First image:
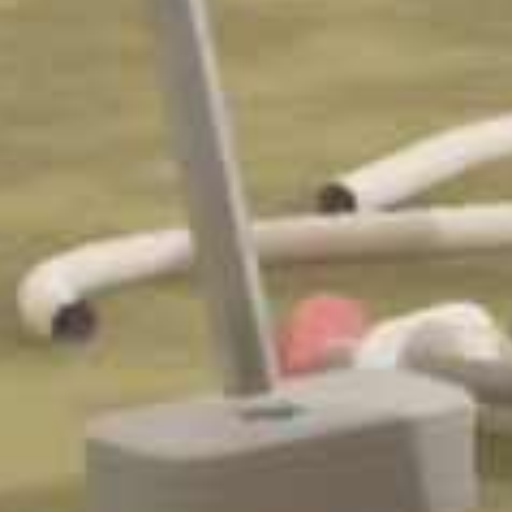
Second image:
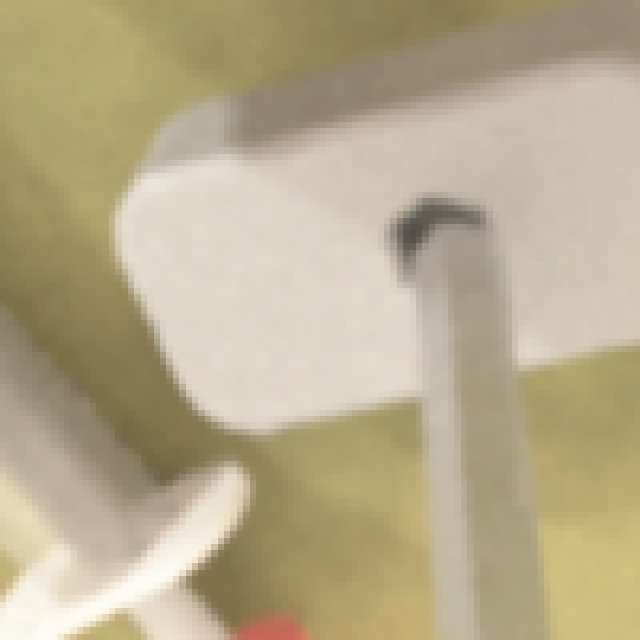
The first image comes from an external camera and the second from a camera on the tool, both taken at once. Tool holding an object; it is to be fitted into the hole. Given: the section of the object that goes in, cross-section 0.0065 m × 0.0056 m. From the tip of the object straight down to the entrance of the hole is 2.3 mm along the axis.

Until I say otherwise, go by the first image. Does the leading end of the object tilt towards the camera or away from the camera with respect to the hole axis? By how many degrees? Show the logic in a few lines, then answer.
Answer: If it were straight, the object would be seen about 77° from end-on
It's seen about 80° from end-on
Its back end leans 80 - 77 = 3° away from the camera, so its leading end points towards the camera
Answer: towards, 3 degrees
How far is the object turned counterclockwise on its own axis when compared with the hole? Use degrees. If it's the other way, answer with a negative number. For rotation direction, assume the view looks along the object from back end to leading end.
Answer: 3
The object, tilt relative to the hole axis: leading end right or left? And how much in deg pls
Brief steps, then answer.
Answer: Leading end at (254, 392)
30 mm back along its center line: (198, 125)
If it were straight, that would be at (245, 121)
The difference has a component of 47.4 px left
At about 9.31 px/mm, that's 47.4 / 9.31 = 5.1 mm
Its back end leans asin(5.1 / 30) = 10° that way, so its leading end points right
Answer: right, 10 degrees
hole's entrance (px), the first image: (266, 410)
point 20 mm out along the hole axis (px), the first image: (260, 231)
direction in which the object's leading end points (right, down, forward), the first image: [0.23, 0.95, 0.20]
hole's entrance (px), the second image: (441, 247)
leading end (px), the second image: (459, 256)
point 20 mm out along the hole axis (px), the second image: (407, 388)
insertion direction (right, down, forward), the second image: [0.01, -0.57, 0.82]
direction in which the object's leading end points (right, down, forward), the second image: [-0.14, -0.65, 0.75]
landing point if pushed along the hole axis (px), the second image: (462, 242)
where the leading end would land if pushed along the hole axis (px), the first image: (254, 412)
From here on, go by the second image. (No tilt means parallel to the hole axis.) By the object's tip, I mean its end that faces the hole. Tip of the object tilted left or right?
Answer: Left
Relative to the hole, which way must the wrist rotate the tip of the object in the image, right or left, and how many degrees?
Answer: Right, 10 degrees
